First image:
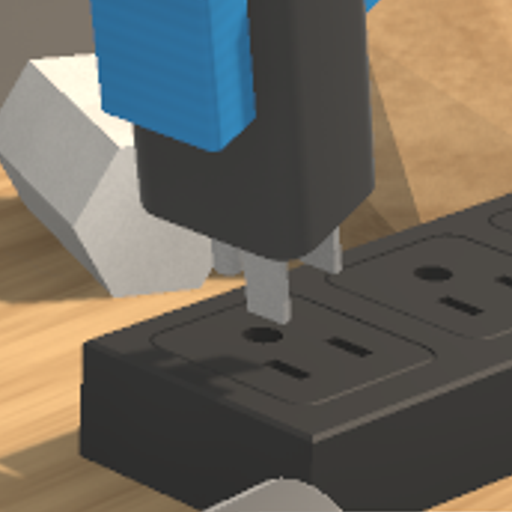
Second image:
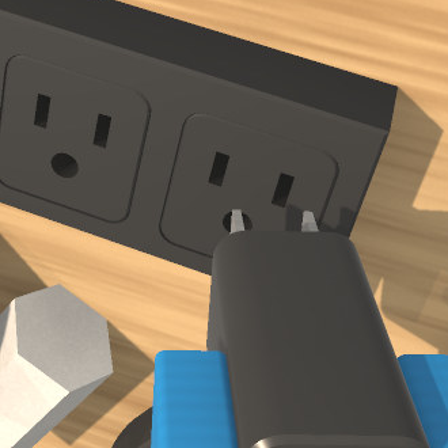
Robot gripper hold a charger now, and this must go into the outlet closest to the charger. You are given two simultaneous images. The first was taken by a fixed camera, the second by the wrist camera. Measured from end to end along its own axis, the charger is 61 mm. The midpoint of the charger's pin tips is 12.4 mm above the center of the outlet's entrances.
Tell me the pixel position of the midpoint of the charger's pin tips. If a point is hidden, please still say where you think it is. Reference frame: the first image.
[264, 280]
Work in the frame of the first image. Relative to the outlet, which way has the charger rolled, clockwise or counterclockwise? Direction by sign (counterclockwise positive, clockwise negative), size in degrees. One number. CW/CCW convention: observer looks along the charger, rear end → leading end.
9
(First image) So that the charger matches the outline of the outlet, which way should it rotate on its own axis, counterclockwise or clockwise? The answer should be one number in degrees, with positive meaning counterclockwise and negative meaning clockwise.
-9
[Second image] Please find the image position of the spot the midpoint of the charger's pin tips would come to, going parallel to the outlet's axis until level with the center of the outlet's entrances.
[280, 210]
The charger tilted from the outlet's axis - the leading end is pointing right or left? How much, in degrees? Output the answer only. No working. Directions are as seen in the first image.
Right, 6°
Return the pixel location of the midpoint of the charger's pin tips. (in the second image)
[267, 248]
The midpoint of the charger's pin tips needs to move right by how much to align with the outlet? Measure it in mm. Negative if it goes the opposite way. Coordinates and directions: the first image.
4
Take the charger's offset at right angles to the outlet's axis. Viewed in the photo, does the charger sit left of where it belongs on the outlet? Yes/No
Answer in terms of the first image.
Yes
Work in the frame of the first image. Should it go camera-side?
No.
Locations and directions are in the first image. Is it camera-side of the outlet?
Yes.
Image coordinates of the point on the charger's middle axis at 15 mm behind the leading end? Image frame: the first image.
[257, 196]
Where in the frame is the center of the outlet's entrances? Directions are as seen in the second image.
[244, 200]
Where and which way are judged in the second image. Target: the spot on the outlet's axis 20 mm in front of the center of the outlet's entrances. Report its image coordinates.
[220, 263]
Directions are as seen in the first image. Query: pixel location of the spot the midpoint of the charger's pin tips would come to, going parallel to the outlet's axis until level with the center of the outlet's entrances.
[260, 360]
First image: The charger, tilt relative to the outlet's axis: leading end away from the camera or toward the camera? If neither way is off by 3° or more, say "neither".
Away
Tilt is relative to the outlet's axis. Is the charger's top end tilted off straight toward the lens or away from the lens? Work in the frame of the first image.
Toward the lens, 17 degrees.
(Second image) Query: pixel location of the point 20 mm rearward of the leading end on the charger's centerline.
[283, 317]
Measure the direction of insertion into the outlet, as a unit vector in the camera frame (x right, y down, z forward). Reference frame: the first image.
[-0.01, 0.91, 0.41]
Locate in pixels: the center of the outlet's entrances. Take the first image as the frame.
[292, 347]
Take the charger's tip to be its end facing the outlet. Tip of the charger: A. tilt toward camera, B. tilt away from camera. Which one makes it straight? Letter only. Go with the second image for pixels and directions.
A
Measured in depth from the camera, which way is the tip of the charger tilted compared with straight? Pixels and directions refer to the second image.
Away from the camera
